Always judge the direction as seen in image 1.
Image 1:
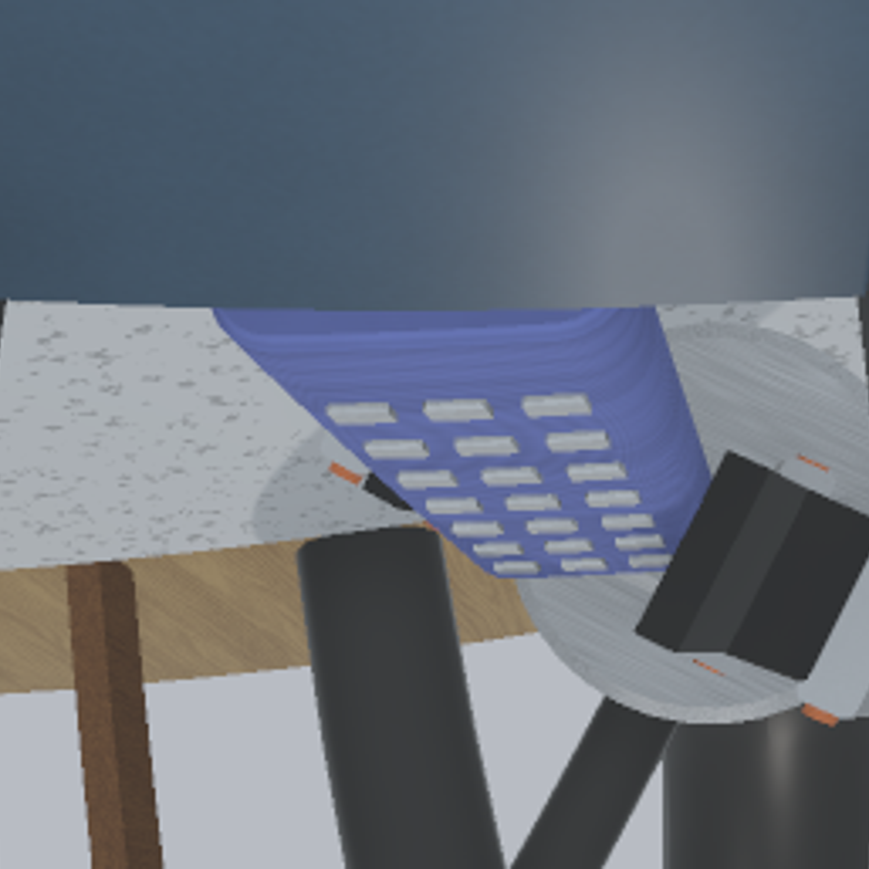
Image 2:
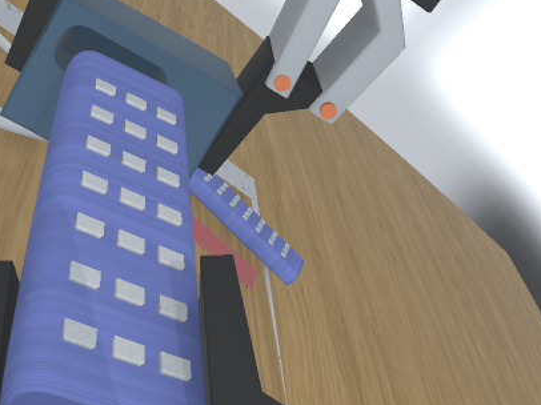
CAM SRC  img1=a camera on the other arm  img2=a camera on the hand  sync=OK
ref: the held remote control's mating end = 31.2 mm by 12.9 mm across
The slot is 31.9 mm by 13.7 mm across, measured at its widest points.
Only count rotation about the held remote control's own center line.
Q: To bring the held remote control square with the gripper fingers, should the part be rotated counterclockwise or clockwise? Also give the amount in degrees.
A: clockwise, 30.7 degrees
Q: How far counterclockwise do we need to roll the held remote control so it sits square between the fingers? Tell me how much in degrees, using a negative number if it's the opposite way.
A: -30.7
